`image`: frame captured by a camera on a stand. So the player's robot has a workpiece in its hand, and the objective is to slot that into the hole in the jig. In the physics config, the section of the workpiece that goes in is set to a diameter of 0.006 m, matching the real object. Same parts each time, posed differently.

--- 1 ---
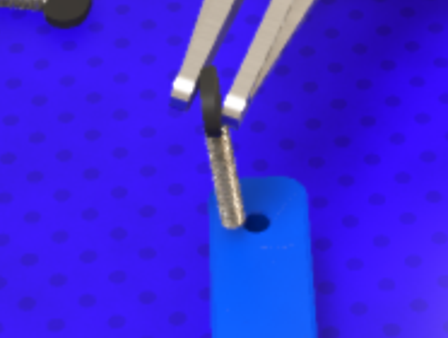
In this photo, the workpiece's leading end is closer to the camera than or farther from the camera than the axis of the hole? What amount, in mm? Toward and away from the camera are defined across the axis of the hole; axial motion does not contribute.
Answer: closer, 3.7 mm
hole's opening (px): (256, 221)
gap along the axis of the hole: 4.2 mm

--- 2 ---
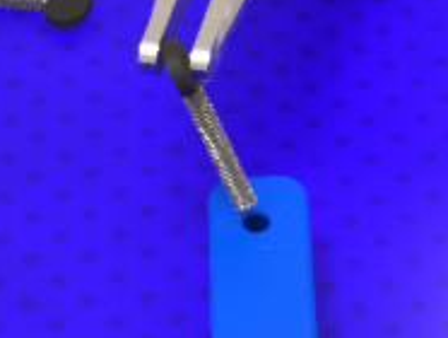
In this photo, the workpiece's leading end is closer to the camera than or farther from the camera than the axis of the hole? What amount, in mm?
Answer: closer, 0.9 mm
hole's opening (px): (256, 221)
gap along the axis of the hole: 6.5 mm

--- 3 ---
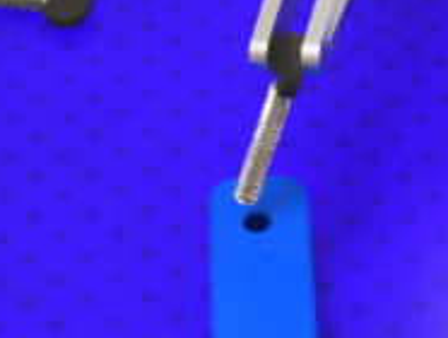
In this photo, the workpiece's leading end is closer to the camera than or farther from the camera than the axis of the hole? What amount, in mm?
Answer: closer, 2.4 mm
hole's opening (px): (256, 221)
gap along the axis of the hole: 10.2 mm

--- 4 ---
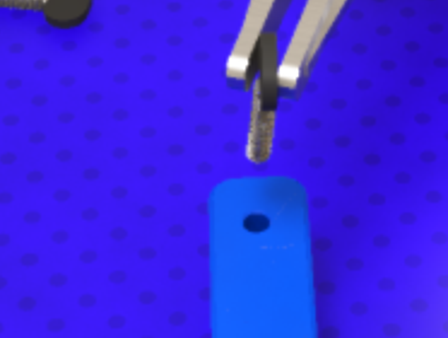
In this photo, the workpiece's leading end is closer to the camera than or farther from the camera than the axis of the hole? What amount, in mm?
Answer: farther, 3.9 mm
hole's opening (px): (256, 221)
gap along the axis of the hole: 19.4 mm

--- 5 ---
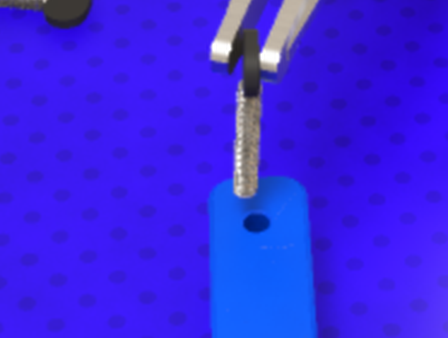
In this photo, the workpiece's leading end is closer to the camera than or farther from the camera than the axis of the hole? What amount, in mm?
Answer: farther, 4.1 mm
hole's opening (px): (256, 221)
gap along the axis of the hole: 6.5 mm

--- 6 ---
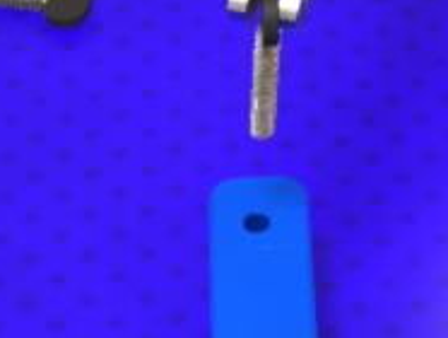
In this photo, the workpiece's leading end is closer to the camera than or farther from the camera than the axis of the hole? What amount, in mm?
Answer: farther, 0.6 mm
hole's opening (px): (256, 221)
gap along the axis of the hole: 29.6 mm

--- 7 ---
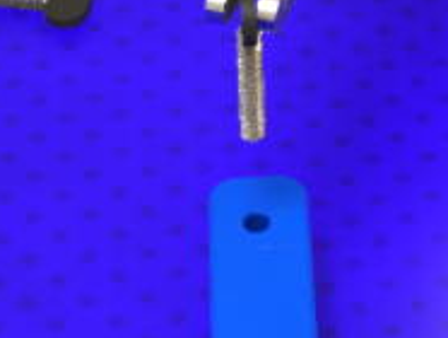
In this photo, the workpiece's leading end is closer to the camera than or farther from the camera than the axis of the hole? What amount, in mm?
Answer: 0.0 mm
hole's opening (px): (256, 221)
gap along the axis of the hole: 29.3 mm

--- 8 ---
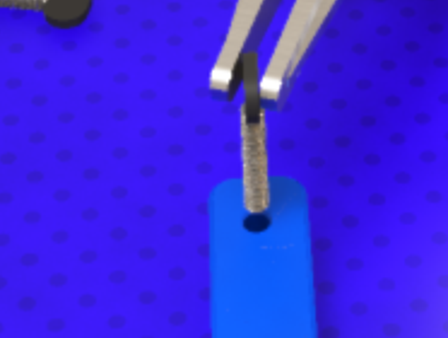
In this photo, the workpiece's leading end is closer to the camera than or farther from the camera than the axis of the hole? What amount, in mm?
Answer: closer, 0.1 mm
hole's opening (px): (256, 221)
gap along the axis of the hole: 5.7 mm
